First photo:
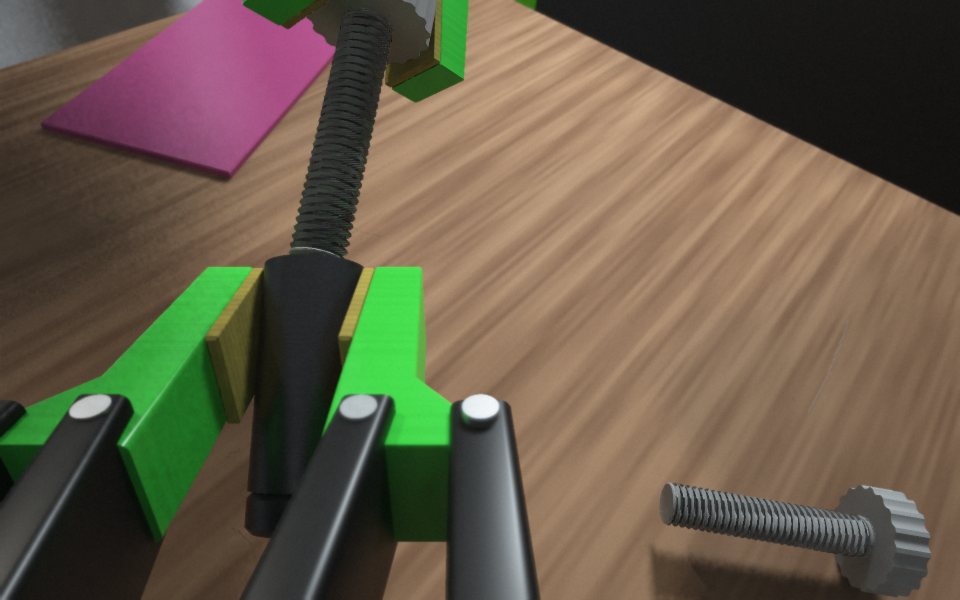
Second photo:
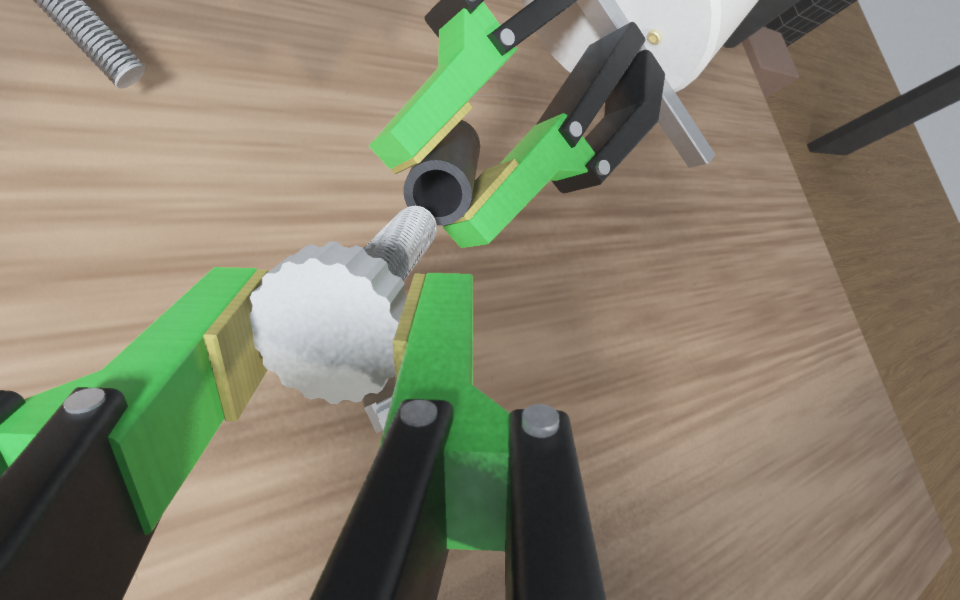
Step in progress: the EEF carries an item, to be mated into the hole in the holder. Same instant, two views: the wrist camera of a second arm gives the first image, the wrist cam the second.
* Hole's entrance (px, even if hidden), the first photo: (316, 268)
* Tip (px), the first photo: (316, 260)
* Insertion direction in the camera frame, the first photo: [0.00, 0.98, -0.21]
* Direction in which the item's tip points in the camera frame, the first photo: [-0.15, 0.96, -0.23]
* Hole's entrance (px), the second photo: (437, 193)
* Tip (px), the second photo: (416, 226)
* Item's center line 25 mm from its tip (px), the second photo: (390, 257)
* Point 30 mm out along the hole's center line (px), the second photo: (423, 239)
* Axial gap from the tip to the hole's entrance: 4 mm
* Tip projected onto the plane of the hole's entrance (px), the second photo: (418, 220)
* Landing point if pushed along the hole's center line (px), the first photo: (315, 280)
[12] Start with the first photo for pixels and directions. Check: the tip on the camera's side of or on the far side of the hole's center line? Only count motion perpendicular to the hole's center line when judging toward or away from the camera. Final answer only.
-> Far side
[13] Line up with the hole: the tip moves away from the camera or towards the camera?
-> Towards
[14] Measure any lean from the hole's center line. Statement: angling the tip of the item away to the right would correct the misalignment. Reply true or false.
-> true
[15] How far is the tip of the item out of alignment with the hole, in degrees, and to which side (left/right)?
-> 8 degrees, left
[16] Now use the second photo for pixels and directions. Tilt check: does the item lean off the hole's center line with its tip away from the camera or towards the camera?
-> Away
